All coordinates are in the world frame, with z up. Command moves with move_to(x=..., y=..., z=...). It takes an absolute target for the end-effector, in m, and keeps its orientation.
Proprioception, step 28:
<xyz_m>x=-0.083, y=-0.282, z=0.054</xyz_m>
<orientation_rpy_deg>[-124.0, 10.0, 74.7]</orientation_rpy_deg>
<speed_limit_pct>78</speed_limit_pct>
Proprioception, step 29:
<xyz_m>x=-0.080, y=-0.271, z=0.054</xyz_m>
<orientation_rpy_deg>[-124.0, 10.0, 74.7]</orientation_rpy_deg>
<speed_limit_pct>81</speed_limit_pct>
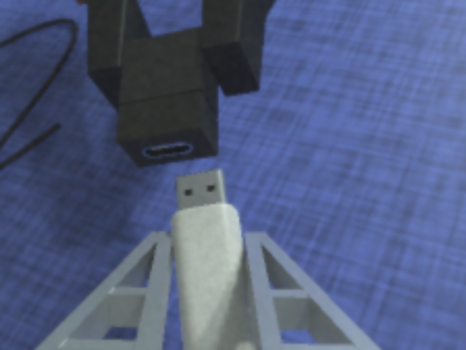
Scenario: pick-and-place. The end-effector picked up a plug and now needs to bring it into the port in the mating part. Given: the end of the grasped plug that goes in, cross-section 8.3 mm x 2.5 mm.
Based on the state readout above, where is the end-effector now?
x=-0.080, y=-0.271, z=0.054
